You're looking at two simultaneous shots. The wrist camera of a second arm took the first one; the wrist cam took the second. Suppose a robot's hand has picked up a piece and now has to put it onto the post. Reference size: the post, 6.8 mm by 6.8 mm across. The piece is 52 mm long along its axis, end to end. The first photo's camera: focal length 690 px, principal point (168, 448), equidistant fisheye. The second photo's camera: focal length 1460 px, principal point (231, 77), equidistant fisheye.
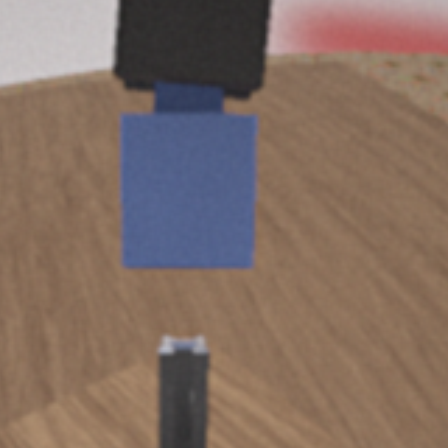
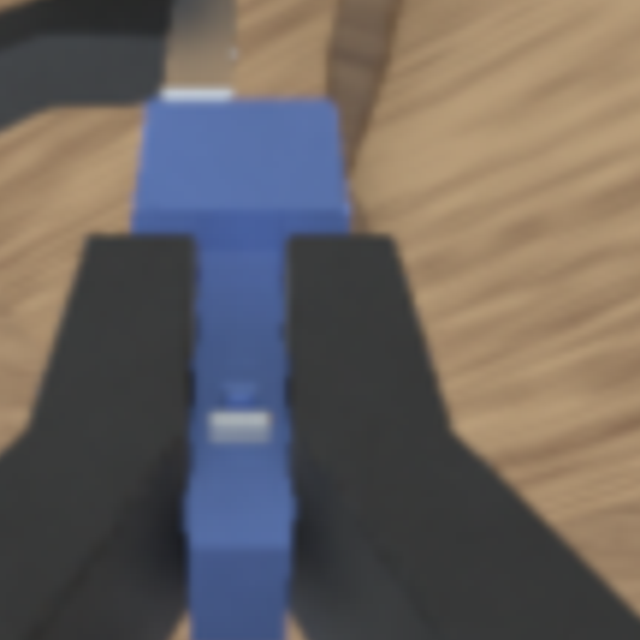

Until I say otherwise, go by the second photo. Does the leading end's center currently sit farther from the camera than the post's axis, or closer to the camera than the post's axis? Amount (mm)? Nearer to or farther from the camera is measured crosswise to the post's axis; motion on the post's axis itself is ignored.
0 mm
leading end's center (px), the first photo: (187, 259)
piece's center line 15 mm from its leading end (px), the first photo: (188, 150)
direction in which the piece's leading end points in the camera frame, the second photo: [0.01, -0.42, 0.91]
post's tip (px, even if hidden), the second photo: (199, 124)
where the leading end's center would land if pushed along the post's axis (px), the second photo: (240, 128)
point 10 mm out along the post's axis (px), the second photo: (196, 174)
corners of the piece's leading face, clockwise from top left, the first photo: (130, 251), (243, 252), (254, 270), (121, 268)
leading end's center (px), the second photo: (240, 181)
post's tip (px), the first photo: (183, 340)
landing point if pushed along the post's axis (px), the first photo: (186, 333)
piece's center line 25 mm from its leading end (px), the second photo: (240, 342)
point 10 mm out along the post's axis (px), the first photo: (184, 267)

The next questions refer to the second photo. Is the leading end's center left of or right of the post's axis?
right

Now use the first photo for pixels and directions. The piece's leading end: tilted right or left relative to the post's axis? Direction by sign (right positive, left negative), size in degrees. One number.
0.0

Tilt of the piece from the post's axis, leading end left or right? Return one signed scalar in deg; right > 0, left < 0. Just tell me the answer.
0.0
